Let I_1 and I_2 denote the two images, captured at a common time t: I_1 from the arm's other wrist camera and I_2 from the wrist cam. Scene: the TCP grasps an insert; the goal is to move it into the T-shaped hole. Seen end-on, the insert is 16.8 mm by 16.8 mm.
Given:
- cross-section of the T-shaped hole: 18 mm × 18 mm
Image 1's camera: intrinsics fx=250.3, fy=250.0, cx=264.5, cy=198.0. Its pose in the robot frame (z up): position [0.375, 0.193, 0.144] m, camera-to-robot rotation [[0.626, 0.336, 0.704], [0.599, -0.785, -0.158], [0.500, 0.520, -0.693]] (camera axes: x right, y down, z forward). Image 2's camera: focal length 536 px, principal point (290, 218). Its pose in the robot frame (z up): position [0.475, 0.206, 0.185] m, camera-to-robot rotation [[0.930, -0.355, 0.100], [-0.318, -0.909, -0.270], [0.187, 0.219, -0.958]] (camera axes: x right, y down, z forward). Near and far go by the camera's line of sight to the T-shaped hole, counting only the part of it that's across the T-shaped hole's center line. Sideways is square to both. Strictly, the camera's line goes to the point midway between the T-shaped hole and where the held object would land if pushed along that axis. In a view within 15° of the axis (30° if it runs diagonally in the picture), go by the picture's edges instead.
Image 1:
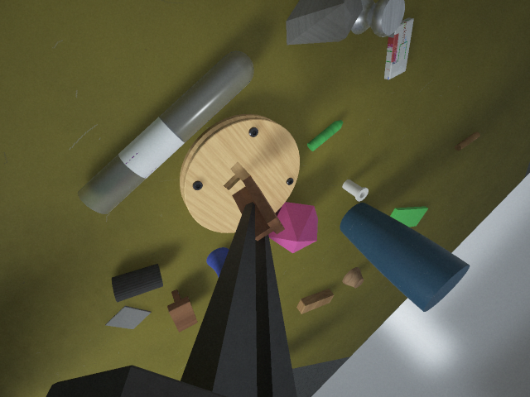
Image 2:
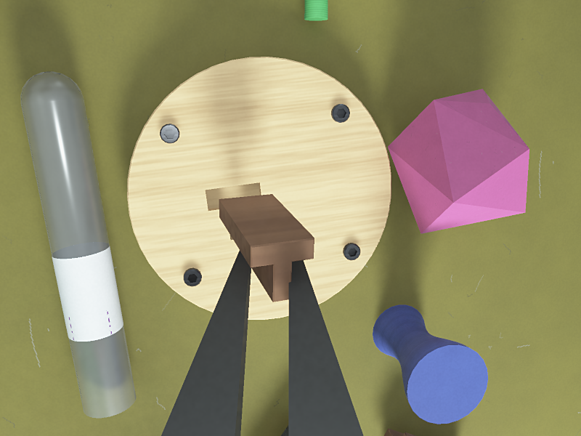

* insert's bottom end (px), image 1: (244, 189)
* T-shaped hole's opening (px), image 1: (235, 178)
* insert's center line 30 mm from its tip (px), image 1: (264, 224)
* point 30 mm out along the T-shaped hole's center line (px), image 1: (257, 202)
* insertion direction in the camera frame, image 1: [-0.50, -0.52, 0.69]
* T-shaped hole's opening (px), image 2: (236, 212)
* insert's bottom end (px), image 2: (245, 221)
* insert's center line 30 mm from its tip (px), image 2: (276, 263)
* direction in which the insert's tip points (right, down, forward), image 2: [-0.34, -0.36, 0.87]
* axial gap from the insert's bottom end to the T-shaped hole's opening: 11.8 mm
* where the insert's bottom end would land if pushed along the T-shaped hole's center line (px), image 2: (242, 213)
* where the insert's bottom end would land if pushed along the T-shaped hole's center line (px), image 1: (236, 180)
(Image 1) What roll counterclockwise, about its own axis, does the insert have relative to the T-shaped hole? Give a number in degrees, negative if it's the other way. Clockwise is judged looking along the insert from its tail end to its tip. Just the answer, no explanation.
-5
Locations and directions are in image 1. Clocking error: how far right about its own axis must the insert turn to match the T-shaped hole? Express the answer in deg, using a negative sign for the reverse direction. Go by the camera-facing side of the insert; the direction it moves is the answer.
-5
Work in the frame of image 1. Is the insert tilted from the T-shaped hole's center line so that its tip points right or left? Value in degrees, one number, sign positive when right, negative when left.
9
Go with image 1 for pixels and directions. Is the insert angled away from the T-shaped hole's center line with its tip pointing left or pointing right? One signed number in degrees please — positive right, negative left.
9
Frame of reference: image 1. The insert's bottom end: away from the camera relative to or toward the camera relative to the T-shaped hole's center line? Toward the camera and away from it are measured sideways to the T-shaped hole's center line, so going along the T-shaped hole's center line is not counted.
away
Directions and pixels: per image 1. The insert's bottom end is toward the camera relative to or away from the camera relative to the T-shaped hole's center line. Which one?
away
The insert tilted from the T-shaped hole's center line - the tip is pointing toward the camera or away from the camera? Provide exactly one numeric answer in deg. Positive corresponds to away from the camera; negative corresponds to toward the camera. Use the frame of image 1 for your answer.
-9
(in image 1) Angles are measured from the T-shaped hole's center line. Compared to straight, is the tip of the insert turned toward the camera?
Yes
